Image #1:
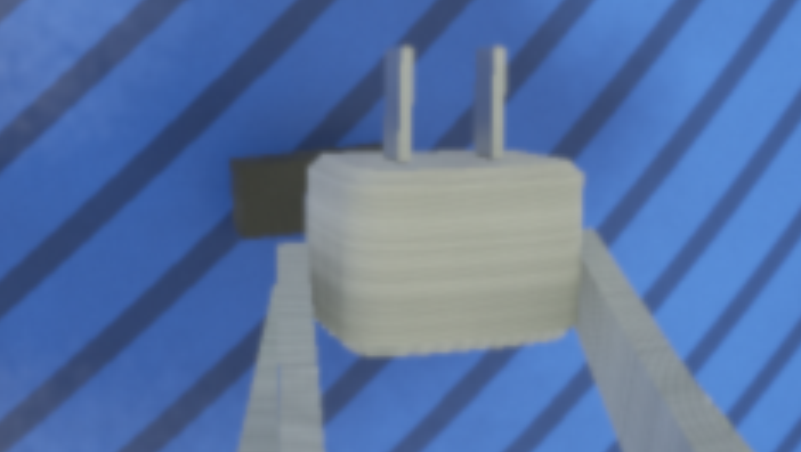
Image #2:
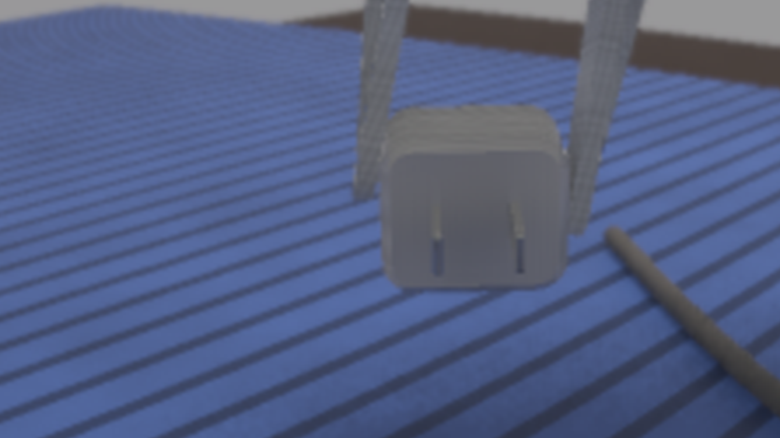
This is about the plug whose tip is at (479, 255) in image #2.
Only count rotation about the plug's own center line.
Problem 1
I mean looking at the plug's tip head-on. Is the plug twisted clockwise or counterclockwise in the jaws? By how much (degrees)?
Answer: Counterclockwise, 12°
